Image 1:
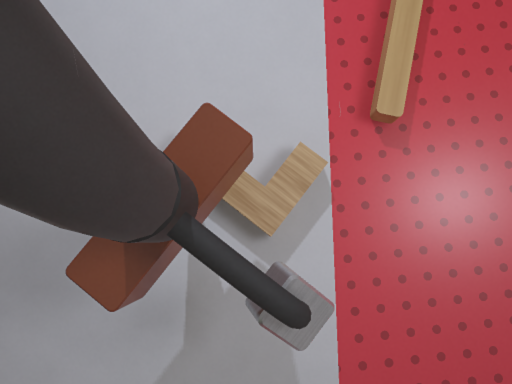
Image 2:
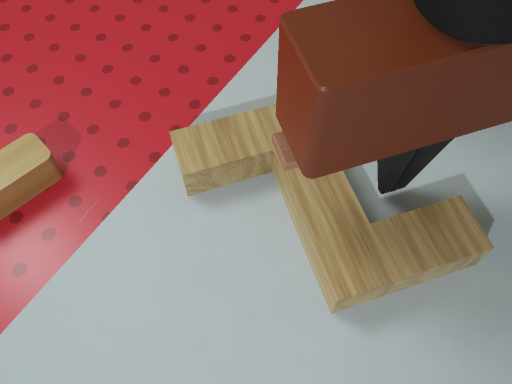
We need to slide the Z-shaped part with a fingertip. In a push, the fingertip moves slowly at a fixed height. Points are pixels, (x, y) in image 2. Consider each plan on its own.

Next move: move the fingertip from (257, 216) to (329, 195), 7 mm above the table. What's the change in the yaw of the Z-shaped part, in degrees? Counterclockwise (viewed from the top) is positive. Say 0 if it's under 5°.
0

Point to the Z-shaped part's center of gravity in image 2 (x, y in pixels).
(317, 195)

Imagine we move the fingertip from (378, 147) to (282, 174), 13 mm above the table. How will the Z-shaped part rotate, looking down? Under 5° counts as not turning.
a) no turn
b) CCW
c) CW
b

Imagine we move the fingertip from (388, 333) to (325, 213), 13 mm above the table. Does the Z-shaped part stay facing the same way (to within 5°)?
Yes

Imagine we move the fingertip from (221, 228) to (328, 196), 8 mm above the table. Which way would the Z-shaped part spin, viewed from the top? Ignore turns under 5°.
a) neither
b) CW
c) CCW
a

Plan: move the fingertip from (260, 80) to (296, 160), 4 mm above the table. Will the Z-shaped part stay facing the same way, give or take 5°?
Yes.

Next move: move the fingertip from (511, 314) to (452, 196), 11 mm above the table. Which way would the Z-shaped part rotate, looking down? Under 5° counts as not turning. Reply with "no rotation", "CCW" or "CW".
CCW

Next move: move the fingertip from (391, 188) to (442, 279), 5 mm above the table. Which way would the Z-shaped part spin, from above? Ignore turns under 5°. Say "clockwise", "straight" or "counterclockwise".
clockwise

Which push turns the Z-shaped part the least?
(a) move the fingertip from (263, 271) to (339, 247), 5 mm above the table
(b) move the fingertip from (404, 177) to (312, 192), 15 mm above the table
(b)

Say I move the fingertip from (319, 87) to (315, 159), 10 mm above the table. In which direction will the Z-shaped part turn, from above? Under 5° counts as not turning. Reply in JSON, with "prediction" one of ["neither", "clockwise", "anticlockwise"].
{"prediction": "anticlockwise"}

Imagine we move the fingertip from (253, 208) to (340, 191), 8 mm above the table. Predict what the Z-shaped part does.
It slides along with almost no turn.

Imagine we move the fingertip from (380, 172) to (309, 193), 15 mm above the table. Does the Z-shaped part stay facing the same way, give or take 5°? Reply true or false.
true
